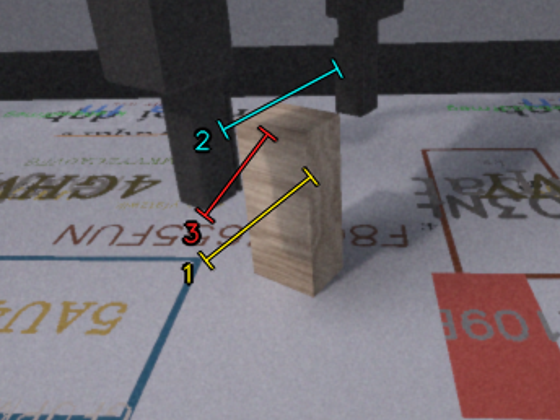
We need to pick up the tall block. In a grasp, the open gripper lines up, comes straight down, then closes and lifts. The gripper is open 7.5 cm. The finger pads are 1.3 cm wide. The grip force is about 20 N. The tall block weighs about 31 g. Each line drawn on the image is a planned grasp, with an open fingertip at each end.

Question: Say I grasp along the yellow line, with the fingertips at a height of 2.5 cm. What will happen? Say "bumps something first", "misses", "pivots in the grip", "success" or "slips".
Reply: success
